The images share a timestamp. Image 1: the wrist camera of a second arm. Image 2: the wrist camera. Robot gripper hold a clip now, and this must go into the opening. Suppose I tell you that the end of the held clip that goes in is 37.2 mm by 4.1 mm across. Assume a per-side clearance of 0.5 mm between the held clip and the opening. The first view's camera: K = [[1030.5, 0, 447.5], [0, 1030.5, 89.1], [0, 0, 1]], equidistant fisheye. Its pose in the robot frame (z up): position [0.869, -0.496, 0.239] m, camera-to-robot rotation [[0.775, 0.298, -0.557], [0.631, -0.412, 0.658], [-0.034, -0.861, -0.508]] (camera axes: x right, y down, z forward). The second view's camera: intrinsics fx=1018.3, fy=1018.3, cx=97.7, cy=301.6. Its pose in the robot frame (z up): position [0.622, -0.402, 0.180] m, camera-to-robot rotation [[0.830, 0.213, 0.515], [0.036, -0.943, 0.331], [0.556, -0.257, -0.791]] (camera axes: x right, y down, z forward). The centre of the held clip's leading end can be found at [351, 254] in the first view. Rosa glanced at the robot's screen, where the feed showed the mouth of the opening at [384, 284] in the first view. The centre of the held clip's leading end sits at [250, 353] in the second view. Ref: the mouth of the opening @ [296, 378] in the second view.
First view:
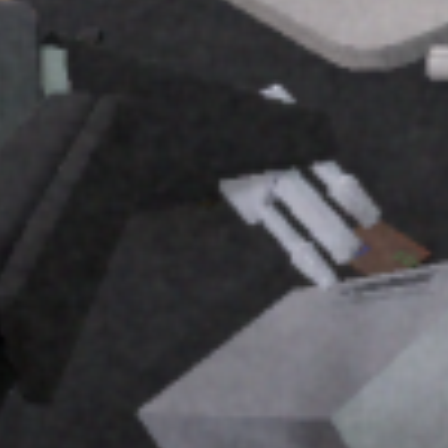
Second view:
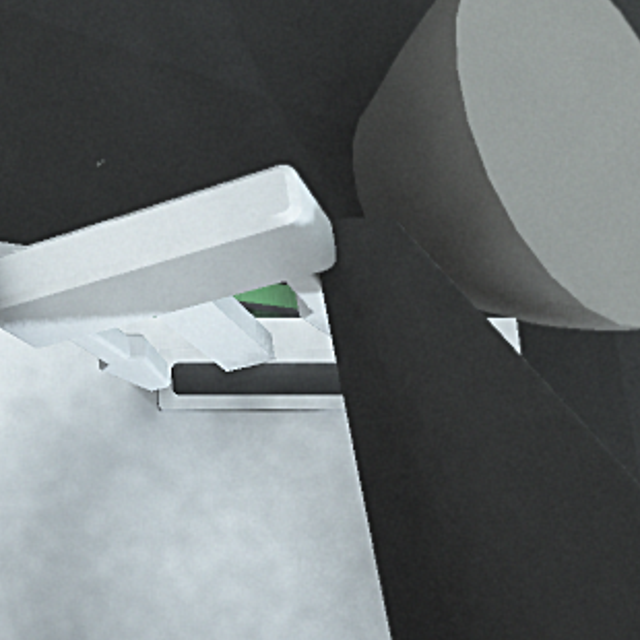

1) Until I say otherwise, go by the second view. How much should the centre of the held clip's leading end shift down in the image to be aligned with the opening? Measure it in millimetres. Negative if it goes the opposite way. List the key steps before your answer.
Leading end at [250, 353], opening at [296, 378]
Gap along the axis ≈ 8.9 mm
Pushed straight in, it lands at [242, 368]
Its miss has a component of 10.1 px up in the image
Scale that way ≈ 6.31 px/mm
Offset = 10.1 / 6.31 = 1.6 mm
Final answer: 1.6
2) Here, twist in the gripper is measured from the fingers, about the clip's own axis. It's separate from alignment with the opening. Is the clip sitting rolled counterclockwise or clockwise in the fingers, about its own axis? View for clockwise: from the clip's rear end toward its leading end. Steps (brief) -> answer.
Across its leading end, its midline runs from [146, 379] to [363, 325]
Square in the fingers, that would run from [146, 370] to [364, 335]
So it's rolled about 5° counterclockwise
Final answer: counterclockwise
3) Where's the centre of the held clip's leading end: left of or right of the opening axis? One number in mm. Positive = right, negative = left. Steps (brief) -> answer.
Leading end at [250, 353], opening at [296, 378]
Gap along the axis ≈ 8.9 mm
Pushed straight in, it lands at [242, 368]
Its miss has a component of 53.5 px left
Scale that way ≈ 6.48 px/mm
Offset = 53.5 / 6.48 = 8.3 mm
Final answer: -8.3
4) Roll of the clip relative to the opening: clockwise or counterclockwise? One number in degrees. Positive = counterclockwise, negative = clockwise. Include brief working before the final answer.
Across its leading end, its midline runs from [146, 379] to [363, 325]
Matched to the opening, that would run from [146, 368] to [364, 337]
So it's rolled about 6° counterclockwise
Final answer: 6
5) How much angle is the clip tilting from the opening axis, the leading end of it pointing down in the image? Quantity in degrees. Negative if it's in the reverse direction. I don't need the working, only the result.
4
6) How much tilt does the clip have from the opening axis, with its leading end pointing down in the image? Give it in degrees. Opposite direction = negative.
4
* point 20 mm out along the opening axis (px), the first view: [344, 216]
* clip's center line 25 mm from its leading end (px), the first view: [288, 185]
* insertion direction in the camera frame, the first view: [0.47, 0.87, 0.13]
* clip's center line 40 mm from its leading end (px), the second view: [130, 250]
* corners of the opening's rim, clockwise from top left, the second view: [171, 362], [418, 362], [421, 395], [172, 395]
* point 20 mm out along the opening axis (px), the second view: [323, 343]
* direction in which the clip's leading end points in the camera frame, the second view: [0.46, 0.34, 0.82]
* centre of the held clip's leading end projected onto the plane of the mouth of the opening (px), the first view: [369, 284]
